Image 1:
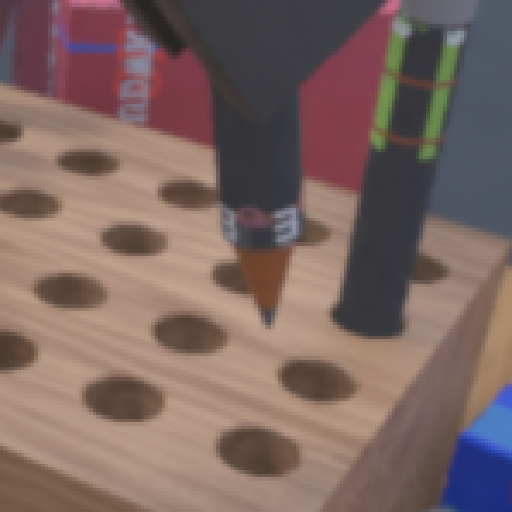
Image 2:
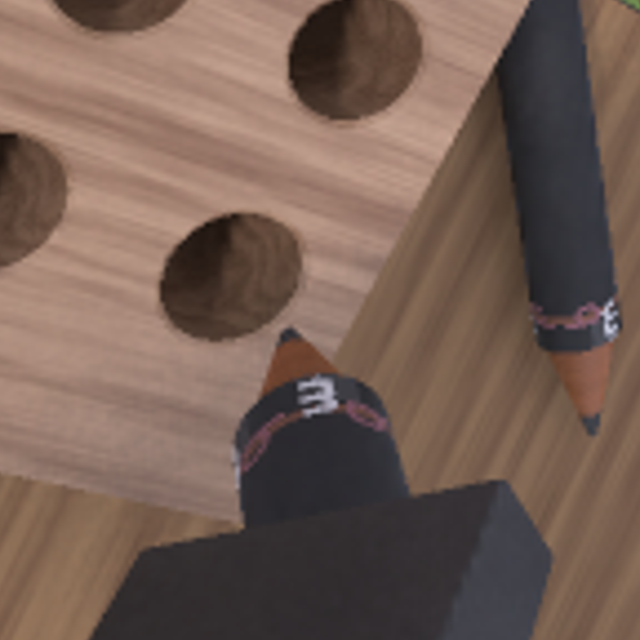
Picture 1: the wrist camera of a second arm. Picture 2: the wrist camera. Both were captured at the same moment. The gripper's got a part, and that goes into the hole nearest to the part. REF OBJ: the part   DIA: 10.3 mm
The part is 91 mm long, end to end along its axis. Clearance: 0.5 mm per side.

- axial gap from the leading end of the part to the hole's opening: 17.3 mm
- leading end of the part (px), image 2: [288, 333]
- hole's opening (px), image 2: [234, 279]
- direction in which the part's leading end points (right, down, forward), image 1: [0.12, 0.78, 0.61]
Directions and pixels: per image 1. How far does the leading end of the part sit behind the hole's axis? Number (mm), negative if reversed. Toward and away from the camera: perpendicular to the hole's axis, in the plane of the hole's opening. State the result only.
+2.7
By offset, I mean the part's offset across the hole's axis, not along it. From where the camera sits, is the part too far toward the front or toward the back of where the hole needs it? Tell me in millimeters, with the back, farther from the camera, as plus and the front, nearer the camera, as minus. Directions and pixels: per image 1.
+2.7 mm
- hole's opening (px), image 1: [259, 449]
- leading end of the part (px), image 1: [268, 326]
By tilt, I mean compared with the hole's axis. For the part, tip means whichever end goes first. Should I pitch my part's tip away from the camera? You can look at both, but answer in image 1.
No.
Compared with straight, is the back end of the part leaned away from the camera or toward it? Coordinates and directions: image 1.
Toward the camera
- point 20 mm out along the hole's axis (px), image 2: [314, 380]
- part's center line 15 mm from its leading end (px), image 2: [312, 441]
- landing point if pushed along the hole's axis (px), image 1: [249, 435]
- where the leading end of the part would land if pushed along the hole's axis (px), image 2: [221, 248]
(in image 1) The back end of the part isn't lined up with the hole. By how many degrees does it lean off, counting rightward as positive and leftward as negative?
-10.5°
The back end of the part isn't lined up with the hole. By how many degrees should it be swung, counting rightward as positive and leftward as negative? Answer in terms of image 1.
+10.5°
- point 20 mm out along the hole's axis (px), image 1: [282, 320]
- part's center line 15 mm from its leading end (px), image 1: [262, 226]
